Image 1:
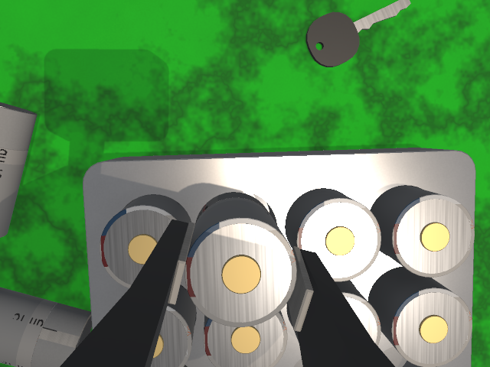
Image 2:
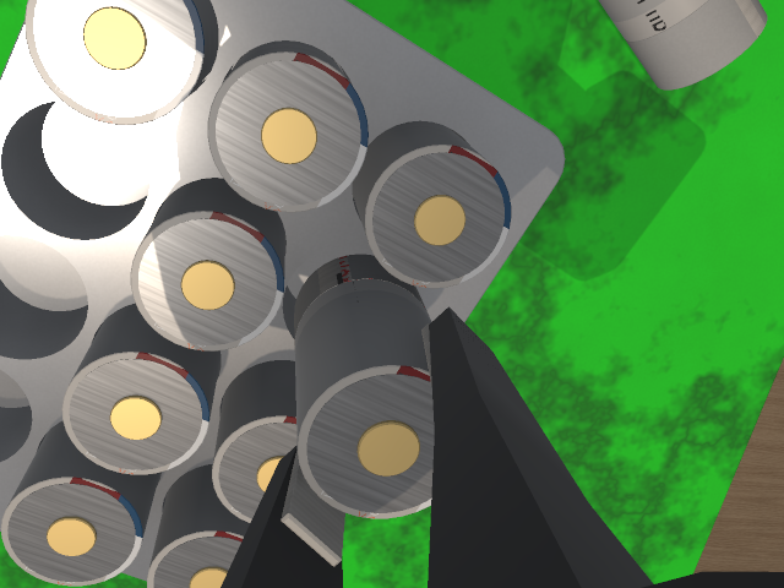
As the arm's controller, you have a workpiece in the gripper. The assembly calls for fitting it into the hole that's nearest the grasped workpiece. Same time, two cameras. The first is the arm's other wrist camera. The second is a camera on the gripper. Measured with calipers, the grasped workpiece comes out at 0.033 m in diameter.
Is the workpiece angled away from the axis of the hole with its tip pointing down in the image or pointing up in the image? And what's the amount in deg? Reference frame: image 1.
0°
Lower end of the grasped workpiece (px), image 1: (234, 230)
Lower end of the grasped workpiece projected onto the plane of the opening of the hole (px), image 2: (355, 300)
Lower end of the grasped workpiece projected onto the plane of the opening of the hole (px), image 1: (233, 226)
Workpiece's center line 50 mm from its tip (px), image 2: (381, 415)
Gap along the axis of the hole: 9 mm
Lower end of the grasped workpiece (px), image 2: (358, 314)
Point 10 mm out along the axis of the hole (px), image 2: (349, 321)
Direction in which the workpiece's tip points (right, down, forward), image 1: [-0.06, -0.11, 0.99]
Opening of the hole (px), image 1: (239, 229)
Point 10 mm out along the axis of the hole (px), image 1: (240, 234)
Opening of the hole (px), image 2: (346, 306)
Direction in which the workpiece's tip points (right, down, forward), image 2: [-0.13, -0.37, 0.92]
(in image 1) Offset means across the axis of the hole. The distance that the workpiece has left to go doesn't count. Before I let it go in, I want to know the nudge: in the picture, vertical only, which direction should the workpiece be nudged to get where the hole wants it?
Down
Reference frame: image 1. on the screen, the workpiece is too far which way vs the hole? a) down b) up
b
